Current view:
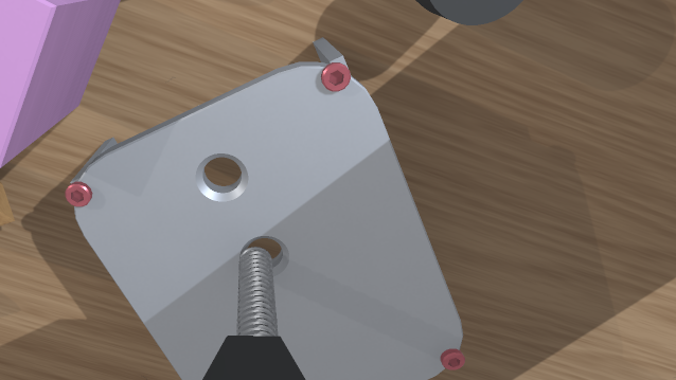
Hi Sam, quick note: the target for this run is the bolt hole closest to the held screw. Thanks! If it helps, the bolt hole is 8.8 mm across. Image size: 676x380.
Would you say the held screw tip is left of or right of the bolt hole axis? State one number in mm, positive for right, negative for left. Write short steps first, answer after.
Tip at [255, 260], bolt hole at [264, 257]
Gap along the axis ≈ 0.2 mm
Pushed straight in, it lands at [255, 259]
Its miss has a component of 9.1 px left
Scale that way ≈ 4.23 px/mm
Offset = 9.1 / 4.23 = 2.2 mm
=> -2.2

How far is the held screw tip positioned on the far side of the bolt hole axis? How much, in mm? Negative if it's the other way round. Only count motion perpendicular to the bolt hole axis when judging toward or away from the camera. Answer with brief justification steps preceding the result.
Tip at [255, 260], bolt hole at [264, 257]
Gap along the axis ≈ 0.2 mm
Pushed straight in, it lands at [255, 259]
Its miss has a component of 2.1 px away from the camera
Scale that way ≈ 3.6 px/mm
Offset = 2.1 / 3.6 = 0.6 mm
=> 0.6

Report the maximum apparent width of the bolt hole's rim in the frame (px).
37

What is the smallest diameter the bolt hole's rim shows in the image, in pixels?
31

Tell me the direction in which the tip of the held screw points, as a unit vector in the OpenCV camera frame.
[0.03, -0.37, 0.93]

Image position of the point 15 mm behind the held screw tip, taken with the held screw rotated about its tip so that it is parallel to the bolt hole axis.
[256, 300]

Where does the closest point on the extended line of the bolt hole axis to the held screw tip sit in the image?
[264, 257]
